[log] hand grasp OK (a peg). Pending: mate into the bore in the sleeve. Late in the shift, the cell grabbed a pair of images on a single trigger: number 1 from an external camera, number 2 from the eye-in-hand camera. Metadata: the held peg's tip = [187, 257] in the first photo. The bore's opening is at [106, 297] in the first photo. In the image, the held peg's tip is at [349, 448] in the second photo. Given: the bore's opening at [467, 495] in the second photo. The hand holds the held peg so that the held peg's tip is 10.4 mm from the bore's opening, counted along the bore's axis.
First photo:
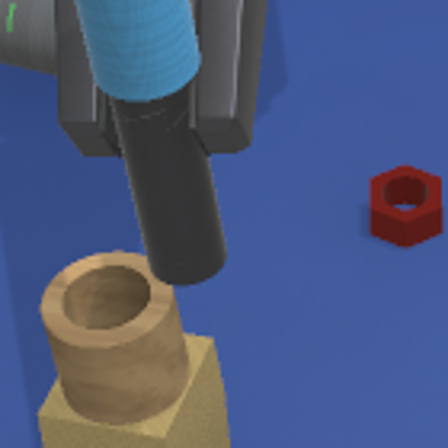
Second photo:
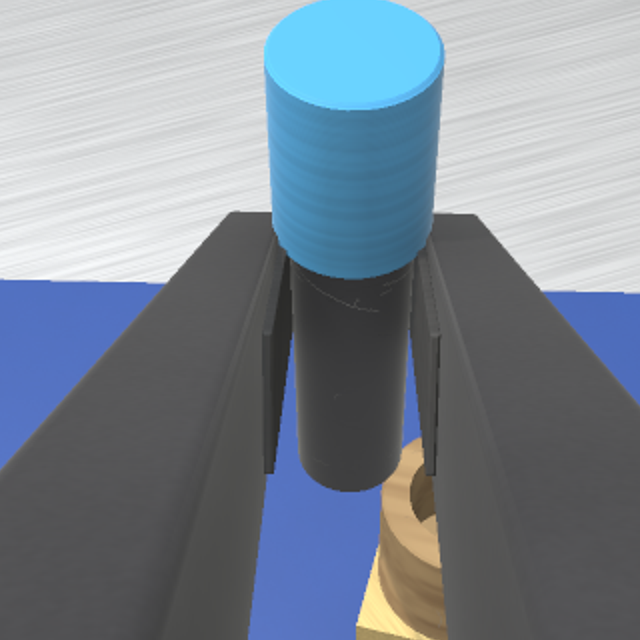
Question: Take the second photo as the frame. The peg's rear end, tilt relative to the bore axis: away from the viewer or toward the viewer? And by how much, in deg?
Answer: 0 degrees
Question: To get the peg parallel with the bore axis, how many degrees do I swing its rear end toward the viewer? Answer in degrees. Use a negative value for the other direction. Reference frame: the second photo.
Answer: 0
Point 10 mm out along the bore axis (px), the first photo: [96, 258]
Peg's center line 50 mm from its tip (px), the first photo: [141, 41]
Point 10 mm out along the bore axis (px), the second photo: [472, 456]
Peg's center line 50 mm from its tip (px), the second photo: [352, 187]
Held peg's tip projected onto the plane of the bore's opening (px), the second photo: [349, 489]
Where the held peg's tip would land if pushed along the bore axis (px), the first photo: [196, 298]
